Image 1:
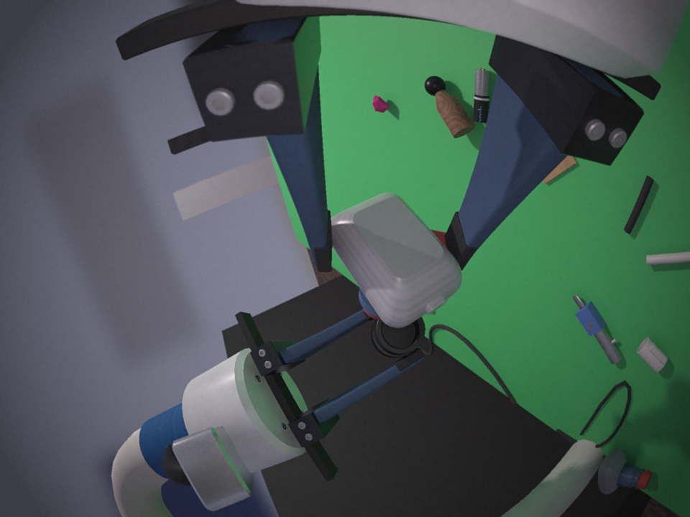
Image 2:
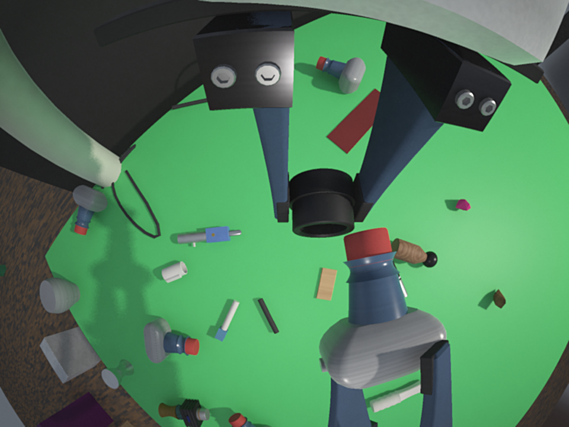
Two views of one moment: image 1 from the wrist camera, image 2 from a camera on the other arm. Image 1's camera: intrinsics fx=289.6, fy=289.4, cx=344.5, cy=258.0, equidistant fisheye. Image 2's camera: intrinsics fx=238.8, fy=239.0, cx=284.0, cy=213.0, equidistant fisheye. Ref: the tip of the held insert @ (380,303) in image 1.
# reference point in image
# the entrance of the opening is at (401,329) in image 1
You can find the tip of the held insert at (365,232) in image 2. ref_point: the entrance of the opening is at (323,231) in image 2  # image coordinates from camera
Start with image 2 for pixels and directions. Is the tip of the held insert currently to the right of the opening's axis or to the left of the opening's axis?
Right

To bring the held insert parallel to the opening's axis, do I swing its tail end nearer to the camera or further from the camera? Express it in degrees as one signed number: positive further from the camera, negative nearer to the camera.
-7

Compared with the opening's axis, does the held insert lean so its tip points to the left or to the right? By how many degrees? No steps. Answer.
6° left
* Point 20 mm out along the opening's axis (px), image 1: (408,323)
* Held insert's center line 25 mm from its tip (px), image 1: (385,284)
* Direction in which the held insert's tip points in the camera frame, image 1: [0.01, 0.51, 0.86]
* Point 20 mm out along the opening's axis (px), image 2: (325,274)
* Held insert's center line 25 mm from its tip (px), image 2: (374,286)
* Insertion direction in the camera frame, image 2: [0.00, -0.95, 0.32]
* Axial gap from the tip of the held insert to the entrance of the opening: 1.8 mm
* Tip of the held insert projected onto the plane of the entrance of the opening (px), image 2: (364,229)
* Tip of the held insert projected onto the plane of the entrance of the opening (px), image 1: (379,303)
